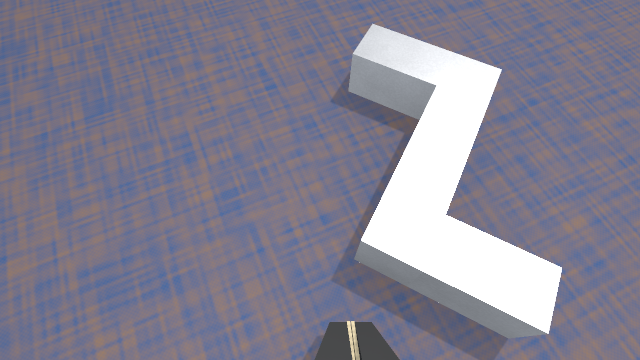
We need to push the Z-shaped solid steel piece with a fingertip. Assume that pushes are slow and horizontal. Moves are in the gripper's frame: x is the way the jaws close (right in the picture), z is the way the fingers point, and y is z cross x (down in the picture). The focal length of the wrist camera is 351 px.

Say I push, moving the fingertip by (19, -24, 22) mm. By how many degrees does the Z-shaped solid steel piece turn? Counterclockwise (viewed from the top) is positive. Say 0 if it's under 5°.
0
